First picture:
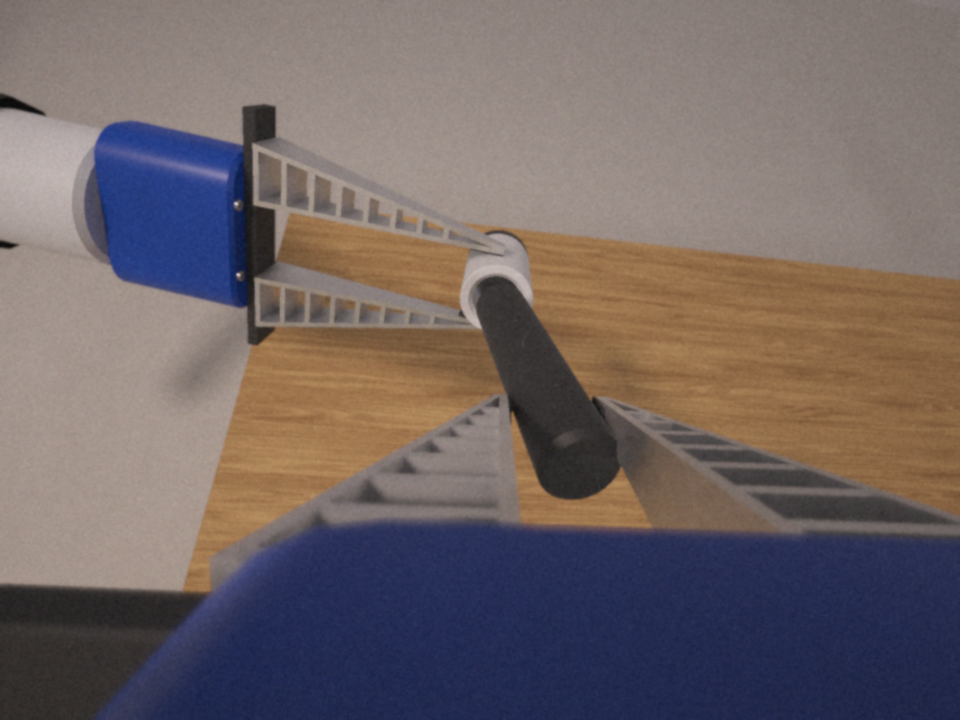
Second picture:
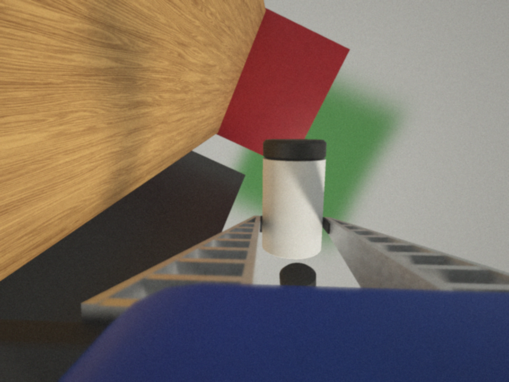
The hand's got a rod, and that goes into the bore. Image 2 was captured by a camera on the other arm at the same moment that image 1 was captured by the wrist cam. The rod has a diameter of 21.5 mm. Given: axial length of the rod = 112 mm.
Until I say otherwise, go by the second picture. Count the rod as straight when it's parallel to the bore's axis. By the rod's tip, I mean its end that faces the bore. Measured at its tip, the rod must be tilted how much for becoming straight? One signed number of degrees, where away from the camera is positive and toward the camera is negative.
+10°
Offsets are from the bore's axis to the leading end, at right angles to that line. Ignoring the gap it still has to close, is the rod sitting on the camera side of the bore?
No
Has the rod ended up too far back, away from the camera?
Yes
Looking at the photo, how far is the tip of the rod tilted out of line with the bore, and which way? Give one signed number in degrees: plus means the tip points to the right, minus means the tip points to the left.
-3°
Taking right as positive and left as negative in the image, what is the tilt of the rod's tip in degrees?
-3°
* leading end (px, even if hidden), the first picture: [500, 306]
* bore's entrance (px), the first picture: [496, 300]
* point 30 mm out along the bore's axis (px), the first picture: [495, 328]
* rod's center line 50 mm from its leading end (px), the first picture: [525, 357]
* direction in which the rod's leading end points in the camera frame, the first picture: [-0.14, -0.43, 0.89]
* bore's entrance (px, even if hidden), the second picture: [291, 246]
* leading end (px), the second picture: [297, 271]
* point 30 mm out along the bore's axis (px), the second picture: [289, 294]
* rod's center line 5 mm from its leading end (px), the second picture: [297, 278]
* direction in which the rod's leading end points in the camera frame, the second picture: [-0.08, -0.93, -0.36]
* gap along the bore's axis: 16.0 mm
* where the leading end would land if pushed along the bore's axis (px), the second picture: [298, 245]
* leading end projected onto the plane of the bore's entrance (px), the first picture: [500, 292]
